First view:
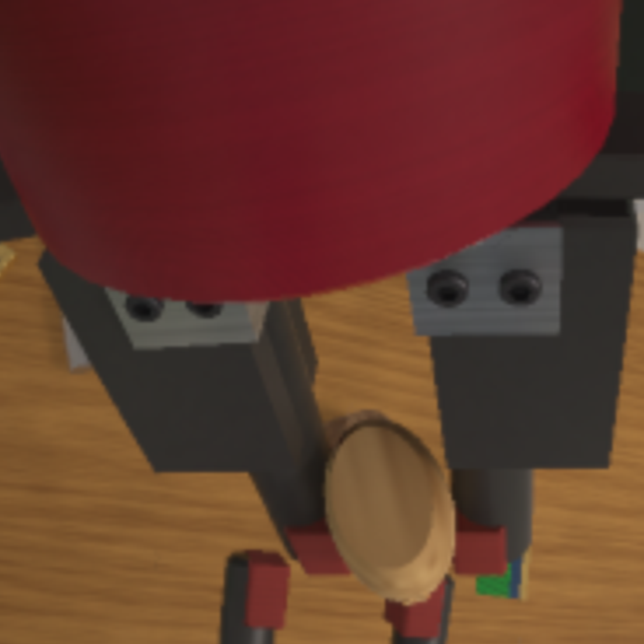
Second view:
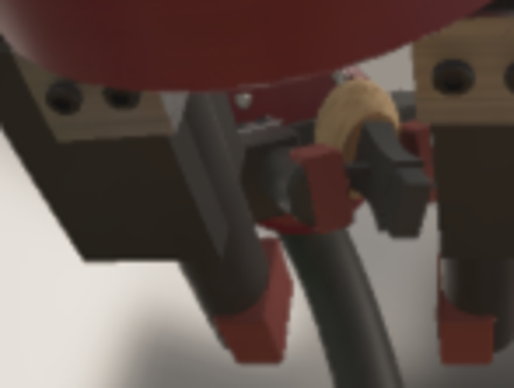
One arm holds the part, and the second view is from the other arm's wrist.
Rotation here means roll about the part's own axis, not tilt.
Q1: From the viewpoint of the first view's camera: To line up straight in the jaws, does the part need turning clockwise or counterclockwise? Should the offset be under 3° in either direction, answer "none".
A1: Clockwise

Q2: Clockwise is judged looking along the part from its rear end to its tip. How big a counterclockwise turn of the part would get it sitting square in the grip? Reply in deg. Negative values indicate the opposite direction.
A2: -16

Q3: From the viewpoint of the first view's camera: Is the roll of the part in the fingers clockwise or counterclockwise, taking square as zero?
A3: Counterclockwise

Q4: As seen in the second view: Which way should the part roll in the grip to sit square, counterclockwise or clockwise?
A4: Counterclockwise
